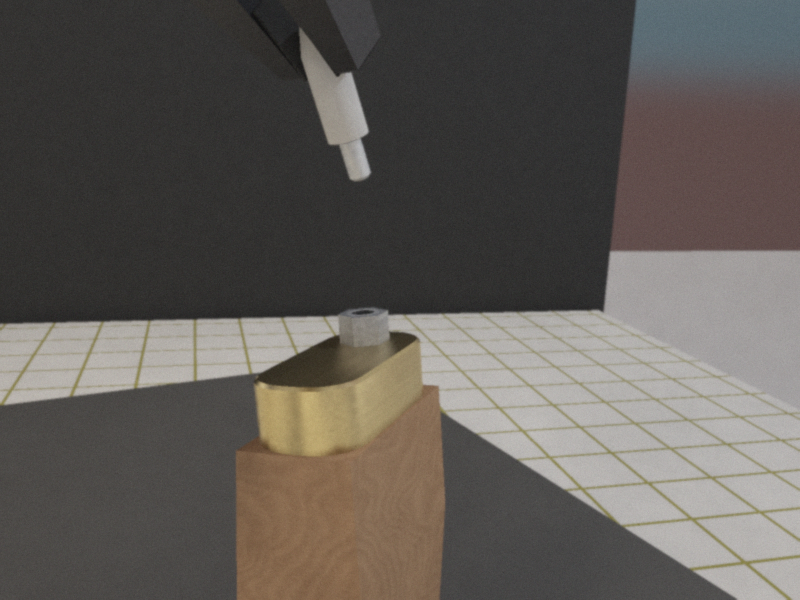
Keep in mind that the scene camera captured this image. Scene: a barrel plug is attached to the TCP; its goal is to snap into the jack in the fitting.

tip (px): [361, 178]
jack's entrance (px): [362, 312]
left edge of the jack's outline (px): [351, 313]
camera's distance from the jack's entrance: 20.3 cm
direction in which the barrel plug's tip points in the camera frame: [0.26, 0.86, 0.43]
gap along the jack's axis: 34.5 mm
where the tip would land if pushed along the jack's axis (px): [370, 310]
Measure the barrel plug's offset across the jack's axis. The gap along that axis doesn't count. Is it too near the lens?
No
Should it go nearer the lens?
Yes
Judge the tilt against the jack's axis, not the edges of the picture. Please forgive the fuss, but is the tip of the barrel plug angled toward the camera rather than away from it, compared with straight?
No
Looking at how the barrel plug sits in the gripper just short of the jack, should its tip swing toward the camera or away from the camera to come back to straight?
Its tip should swing 15° toward the camera.
